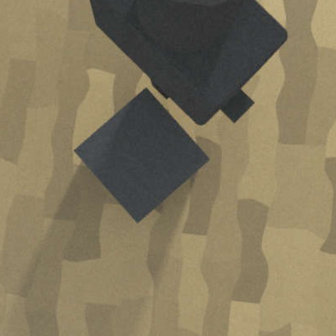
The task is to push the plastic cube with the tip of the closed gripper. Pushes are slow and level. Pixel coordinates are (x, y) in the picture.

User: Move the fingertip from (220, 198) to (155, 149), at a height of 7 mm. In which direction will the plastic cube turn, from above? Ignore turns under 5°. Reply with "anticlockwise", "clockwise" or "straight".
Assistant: anticlockwise

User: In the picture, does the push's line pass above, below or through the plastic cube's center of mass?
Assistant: Above it

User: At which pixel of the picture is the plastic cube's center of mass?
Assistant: (141, 158)

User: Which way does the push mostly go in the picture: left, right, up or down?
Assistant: left
